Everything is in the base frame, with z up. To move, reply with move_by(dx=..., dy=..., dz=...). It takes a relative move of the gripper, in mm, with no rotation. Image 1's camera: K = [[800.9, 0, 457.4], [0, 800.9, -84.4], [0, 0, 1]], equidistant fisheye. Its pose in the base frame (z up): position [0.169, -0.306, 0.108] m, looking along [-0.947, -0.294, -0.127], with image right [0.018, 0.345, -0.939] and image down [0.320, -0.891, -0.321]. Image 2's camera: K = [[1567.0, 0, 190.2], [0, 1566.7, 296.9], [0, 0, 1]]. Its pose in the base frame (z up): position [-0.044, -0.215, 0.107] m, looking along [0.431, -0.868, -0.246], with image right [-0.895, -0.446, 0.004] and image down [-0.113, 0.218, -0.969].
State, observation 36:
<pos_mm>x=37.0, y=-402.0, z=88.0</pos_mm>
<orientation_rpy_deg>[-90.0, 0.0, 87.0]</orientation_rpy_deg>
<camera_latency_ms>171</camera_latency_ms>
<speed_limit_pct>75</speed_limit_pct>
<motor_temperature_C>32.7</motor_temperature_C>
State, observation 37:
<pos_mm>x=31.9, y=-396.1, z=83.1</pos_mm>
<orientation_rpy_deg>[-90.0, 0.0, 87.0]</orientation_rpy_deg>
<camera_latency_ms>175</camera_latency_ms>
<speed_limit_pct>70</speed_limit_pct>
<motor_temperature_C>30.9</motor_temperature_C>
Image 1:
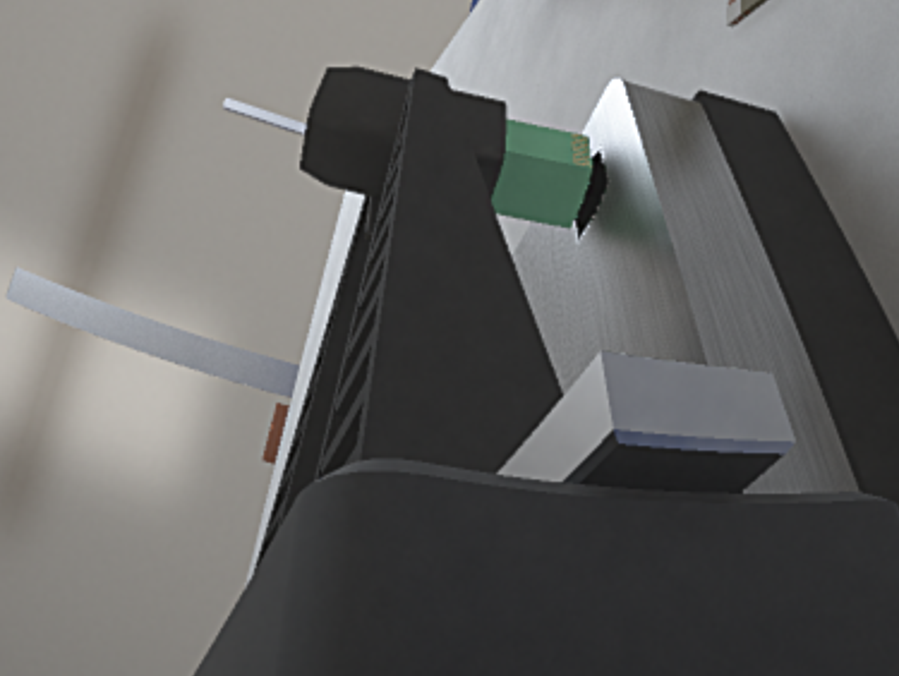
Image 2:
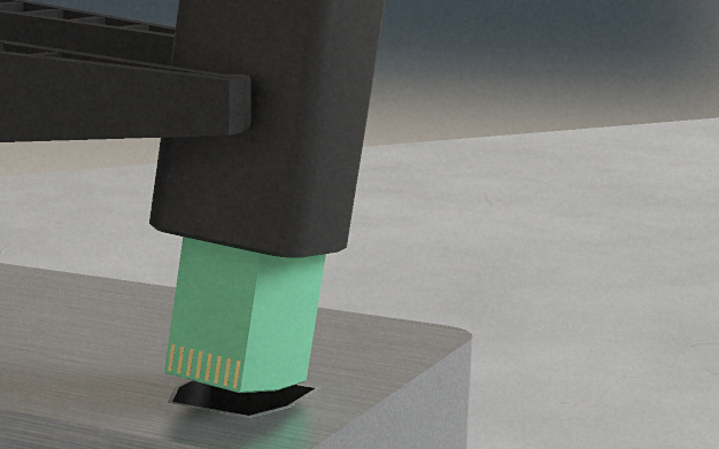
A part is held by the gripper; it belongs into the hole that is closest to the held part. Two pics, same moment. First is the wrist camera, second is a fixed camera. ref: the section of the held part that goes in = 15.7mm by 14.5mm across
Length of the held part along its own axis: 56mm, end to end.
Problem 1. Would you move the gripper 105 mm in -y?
move_by(dx=0.0, dy=-105.0, dz=0.0)

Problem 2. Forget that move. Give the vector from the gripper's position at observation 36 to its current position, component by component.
x=-5.1, y=5.9, z=-4.9
